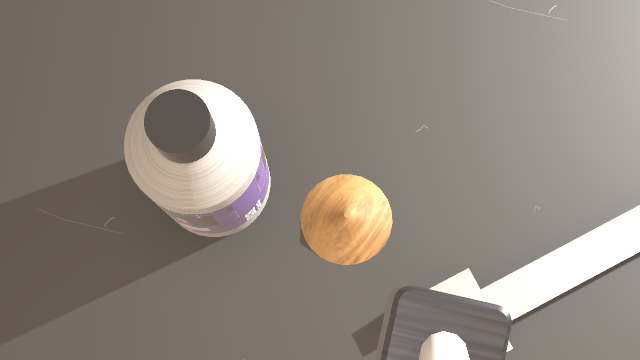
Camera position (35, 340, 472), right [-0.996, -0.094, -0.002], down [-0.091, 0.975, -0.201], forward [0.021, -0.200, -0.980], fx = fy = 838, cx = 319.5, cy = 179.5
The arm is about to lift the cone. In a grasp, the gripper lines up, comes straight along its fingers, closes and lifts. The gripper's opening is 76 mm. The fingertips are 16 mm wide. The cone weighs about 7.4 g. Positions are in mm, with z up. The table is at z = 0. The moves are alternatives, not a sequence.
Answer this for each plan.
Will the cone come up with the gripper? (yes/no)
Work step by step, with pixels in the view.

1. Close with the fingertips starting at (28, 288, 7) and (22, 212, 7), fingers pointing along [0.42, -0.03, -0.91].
Open fingertips: (342, 257) and (364, 127)
Their height above the table: 7 mm
Way in: clear.
The fingers overlap it by 8 mm from their tips.
They meet a corner or a slope.
That's too steep for friction to hold.
Answer: no

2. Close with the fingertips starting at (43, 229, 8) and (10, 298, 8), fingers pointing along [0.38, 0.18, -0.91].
Open fingertips: (326, 152) and (374, 278)
Their height above the table: 8 mm
Way in: clear.
The fingers overlap it by 7 mm from their tips.
They meet a corner or a slope.
That's too steep for friction to hold.
Answer: no
